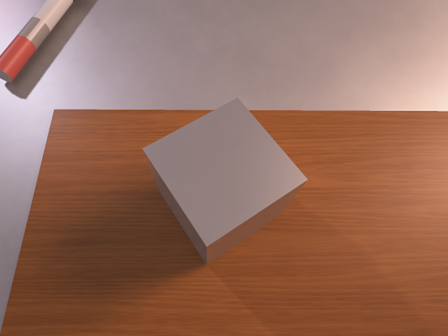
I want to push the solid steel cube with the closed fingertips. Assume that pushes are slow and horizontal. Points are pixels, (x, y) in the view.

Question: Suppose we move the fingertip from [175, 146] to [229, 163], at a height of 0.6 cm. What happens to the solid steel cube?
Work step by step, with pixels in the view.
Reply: In the view, it goes mostly right.
The center of mass is at [221, 186]. Projected to the push's height, it's at [219, 200].
The push's line passes above the center of mass.
Pushing right, above the center of mass, turns it clockwise.
Answer: It slides, and turns clockwise by about 30° (seen from above).
